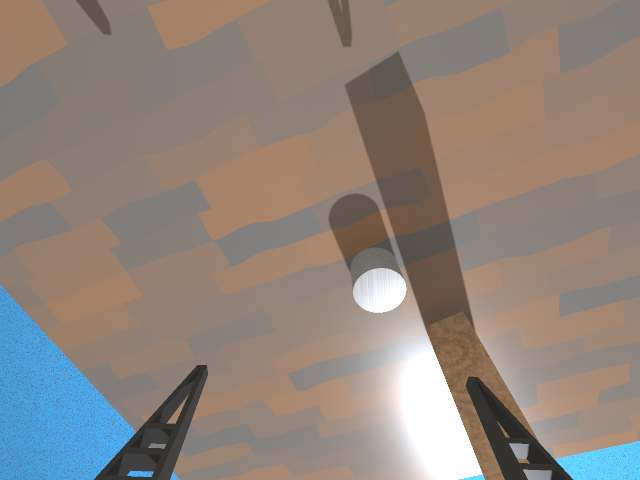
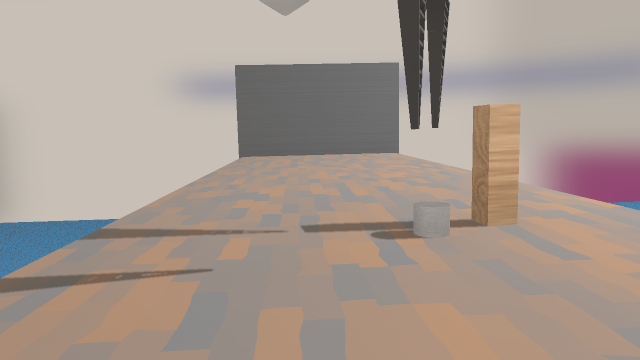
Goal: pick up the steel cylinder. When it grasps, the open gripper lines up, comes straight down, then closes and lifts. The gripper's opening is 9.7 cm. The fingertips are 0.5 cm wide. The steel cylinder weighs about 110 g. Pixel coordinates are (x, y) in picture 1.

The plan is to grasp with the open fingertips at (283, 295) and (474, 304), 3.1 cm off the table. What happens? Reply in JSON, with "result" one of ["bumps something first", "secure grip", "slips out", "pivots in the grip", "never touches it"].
{"result": "never touches it"}
